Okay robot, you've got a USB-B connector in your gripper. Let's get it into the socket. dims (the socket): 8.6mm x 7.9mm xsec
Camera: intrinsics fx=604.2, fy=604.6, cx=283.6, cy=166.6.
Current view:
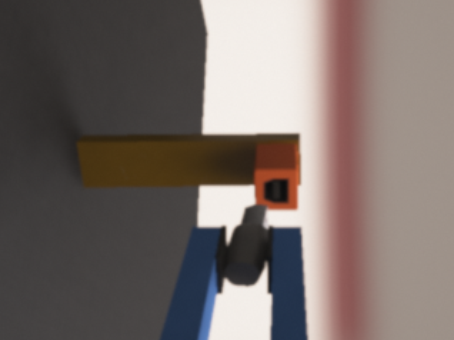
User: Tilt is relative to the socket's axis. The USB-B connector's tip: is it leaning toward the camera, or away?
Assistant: toward
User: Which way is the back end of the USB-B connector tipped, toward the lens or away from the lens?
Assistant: Away from the lens
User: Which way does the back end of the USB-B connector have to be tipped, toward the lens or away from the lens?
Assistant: Toward the lens
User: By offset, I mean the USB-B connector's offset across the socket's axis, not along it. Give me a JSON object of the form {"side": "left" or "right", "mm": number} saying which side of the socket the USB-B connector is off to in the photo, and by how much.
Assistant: {"side": "left", "mm": 6}
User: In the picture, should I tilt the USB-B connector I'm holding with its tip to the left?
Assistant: Yes
